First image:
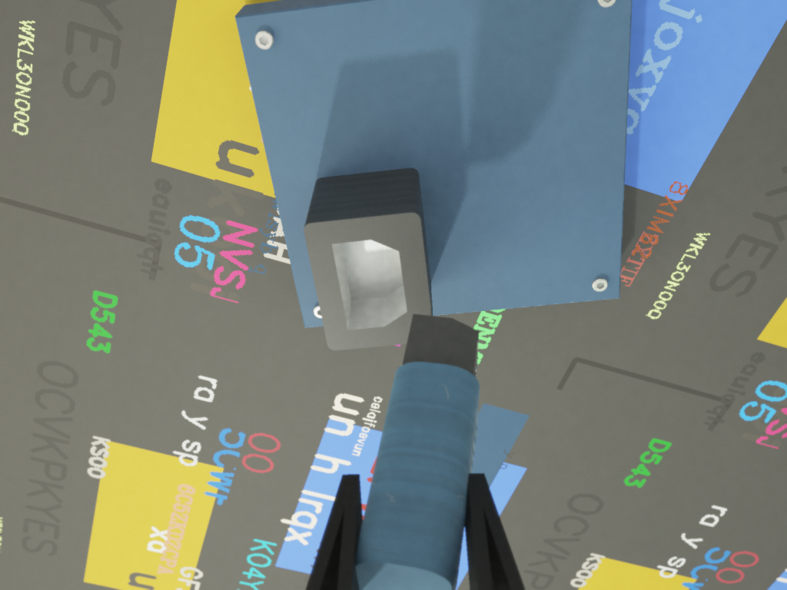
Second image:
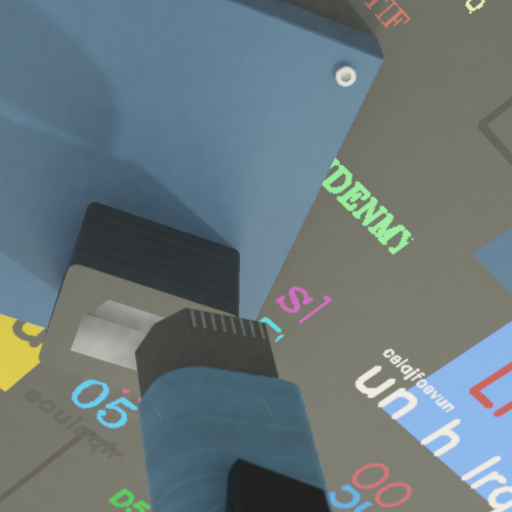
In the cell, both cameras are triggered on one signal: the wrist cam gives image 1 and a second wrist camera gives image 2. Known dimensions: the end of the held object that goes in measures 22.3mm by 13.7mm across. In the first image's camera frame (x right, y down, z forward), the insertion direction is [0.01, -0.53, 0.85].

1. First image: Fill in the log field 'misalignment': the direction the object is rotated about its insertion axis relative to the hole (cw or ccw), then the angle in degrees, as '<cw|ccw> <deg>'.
cw 6

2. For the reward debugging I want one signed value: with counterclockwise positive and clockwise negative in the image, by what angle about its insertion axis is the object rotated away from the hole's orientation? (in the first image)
-6°

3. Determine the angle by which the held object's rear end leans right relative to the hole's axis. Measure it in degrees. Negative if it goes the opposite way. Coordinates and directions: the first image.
-10

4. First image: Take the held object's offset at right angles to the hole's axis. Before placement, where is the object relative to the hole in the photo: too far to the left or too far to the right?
It's too far to the right.

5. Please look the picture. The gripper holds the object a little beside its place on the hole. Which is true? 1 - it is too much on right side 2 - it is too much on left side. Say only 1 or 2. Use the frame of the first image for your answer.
1

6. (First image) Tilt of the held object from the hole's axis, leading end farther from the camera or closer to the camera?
Closer

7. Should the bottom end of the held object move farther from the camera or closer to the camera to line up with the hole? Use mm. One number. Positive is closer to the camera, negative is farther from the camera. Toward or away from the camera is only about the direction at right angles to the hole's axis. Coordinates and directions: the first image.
+7.9

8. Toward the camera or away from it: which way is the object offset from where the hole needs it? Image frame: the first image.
Away
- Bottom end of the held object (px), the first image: (446, 348)
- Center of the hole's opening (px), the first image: (371, 285)
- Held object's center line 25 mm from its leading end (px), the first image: (428, 452)
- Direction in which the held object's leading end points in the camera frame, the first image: [0.18, -0.76, 0.63]
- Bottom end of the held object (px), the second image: (207, 337)
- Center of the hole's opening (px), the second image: (137, 340)
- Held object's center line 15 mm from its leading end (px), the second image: (222, 409)
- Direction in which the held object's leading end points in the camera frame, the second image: [-0.17, -0.76, 0.63]
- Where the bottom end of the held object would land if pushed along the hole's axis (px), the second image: (210, 294)
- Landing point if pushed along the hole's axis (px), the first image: (443, 314)

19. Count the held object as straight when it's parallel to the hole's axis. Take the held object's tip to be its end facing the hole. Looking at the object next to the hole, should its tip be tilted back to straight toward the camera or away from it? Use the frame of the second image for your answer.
Its tip should be tilted back away from the camera.
